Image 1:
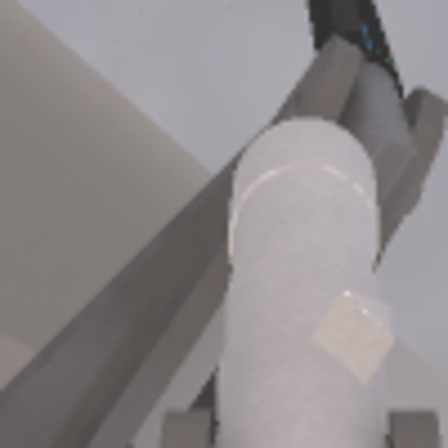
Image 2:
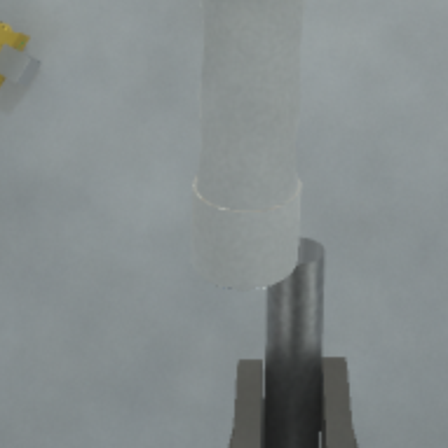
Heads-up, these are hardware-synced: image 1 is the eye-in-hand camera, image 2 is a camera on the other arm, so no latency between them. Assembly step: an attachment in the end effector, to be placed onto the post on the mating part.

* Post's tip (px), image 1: (384, 182)
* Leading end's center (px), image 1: (304, 187)
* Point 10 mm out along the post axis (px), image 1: (393, 216)
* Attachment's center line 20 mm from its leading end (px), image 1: (302, 287)
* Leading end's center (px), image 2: (244, 258)
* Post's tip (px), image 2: (296, 250)
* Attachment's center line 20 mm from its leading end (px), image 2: (249, 117)
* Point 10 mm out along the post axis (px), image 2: (297, 179)
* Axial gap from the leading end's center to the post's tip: 0.0009 m
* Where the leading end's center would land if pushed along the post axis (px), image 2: (244, 264)
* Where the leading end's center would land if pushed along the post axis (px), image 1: (304, 185)
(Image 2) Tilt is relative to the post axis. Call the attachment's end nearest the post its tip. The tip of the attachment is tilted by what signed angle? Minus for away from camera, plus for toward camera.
-6°
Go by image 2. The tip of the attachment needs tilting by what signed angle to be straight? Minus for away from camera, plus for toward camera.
+6°
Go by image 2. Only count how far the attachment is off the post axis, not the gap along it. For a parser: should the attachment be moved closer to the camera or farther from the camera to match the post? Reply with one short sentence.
It should be moved farther from the camera.
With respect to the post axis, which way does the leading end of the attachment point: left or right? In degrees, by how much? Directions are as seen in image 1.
4 degrees right
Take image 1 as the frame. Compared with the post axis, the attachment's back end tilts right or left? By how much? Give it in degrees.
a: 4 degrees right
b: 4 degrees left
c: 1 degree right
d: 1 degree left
b
